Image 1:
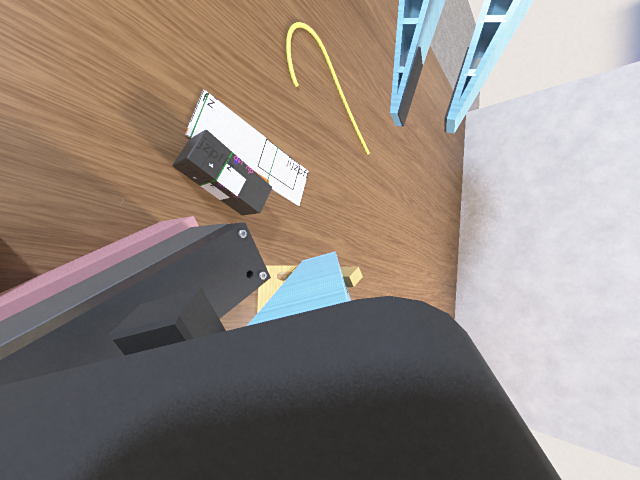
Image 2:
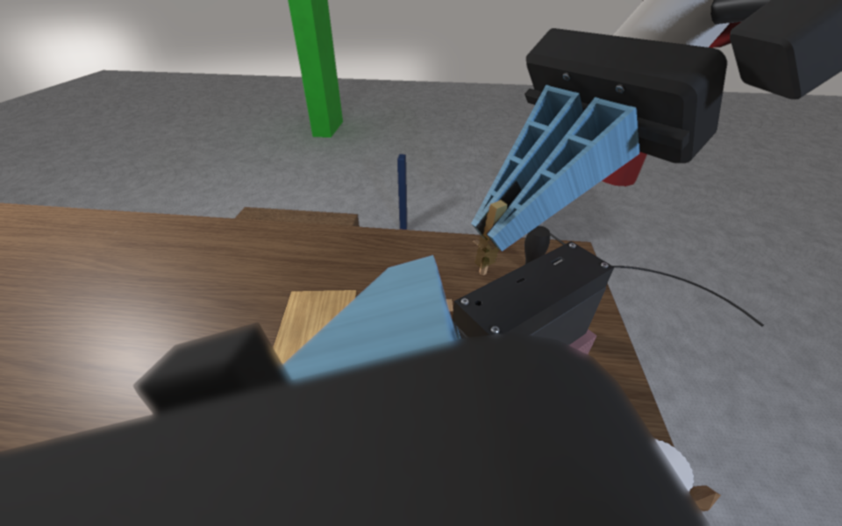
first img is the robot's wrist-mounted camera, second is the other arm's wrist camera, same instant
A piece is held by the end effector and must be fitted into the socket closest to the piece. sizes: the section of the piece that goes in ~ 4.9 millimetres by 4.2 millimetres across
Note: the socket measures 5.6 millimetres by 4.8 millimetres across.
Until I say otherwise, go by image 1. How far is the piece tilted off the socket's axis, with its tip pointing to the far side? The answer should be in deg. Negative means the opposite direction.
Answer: 2.9
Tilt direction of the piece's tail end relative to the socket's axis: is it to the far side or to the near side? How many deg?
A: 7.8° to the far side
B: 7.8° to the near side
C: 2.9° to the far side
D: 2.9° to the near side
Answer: D
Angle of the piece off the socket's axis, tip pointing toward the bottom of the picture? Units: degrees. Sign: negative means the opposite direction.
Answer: 3.6
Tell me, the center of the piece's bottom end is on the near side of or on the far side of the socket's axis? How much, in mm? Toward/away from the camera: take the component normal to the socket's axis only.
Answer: 0 mm
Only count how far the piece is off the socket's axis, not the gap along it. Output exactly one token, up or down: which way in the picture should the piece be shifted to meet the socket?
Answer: down
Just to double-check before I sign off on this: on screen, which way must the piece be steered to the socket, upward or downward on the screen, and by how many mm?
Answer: Downward, 1 mm
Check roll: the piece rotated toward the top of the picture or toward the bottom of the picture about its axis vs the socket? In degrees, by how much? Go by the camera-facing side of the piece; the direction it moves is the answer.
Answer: Hard to tell from this view: probably between 21.0° up and 13.0° down. I'd look again from closer, or from another side.
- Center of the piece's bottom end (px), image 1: (279, 276)
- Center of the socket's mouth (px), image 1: (249, 274)
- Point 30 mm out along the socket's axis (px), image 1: (279, 277)
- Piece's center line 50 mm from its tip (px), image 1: (348, 276)
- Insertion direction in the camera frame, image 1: [-0.74, 0.01, 0.67]
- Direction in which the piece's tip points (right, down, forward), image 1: [-0.71, 0.08, 0.70]
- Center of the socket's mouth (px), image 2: (478, 303)
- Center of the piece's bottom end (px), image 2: (482, 273)
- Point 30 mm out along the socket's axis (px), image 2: (483, 271)
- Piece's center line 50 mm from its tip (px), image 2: (497, 210)
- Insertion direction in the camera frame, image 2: [-0.01, 0.77, 0.64]
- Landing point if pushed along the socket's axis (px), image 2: (478, 304)
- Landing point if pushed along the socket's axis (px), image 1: (250, 272)
